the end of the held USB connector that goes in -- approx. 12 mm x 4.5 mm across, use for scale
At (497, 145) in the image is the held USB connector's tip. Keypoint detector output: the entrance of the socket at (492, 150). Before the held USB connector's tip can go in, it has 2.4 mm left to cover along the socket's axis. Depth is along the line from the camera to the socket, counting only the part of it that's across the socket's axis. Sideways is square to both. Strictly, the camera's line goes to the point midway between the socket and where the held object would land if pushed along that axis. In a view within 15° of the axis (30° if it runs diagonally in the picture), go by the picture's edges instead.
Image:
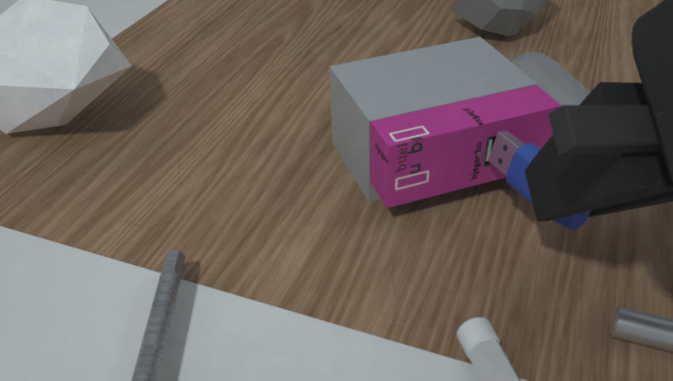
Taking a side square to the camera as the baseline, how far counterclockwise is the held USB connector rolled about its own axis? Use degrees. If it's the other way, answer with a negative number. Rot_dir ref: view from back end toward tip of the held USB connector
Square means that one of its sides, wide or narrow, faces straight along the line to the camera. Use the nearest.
31

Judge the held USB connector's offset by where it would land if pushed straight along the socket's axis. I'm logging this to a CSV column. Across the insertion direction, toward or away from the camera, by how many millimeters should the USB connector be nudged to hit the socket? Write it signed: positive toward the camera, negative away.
-3.1

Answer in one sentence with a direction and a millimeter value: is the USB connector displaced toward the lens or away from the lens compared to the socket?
It is displaced 3.1 mm toward the lens.

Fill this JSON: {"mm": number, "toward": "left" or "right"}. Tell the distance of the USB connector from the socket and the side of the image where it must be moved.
{"mm": 2.4, "toward": "left"}

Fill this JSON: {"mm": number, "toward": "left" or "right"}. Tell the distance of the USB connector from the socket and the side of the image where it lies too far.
{"mm": 2.4, "toward": "right"}

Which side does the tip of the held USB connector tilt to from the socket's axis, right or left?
left

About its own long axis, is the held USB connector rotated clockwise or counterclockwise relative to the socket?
clockwise

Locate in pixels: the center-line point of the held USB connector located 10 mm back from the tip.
(515, 160)

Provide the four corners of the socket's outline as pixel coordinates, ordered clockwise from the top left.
(488, 137), (501, 134), (496, 163), (484, 166)

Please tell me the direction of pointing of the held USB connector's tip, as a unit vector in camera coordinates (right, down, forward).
[-0.46, -0.55, 0.70]

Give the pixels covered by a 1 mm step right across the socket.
2.9

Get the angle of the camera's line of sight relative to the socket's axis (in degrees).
48

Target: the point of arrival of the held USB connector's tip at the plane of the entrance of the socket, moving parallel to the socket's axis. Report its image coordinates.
(493, 142)
